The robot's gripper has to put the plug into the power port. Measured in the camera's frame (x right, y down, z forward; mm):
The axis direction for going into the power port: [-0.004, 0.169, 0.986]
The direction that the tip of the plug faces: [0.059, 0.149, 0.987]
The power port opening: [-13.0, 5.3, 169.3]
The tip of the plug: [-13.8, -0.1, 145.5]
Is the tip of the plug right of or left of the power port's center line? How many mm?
Left, 0.9 mm
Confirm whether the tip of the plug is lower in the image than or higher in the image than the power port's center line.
Higher
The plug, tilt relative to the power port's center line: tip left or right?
Right
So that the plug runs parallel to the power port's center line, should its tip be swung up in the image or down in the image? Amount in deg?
Down, 1°
